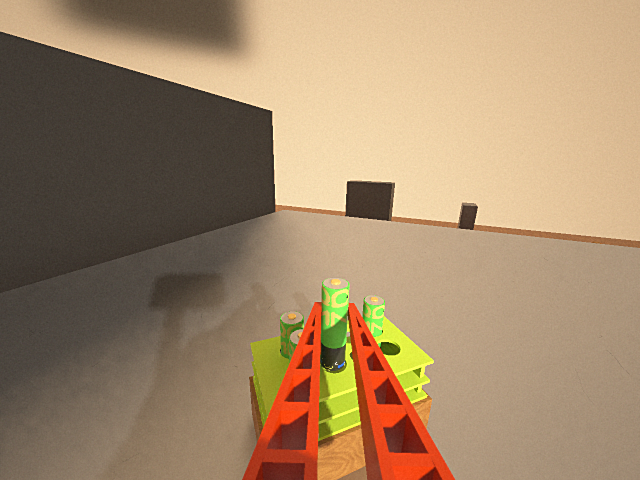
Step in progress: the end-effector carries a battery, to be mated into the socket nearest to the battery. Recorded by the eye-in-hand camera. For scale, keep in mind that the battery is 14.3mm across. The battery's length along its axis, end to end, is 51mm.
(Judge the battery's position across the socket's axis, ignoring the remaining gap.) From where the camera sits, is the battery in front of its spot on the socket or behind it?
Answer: in front
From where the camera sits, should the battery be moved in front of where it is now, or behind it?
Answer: behind
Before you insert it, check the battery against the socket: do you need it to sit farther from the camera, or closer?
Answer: Farther
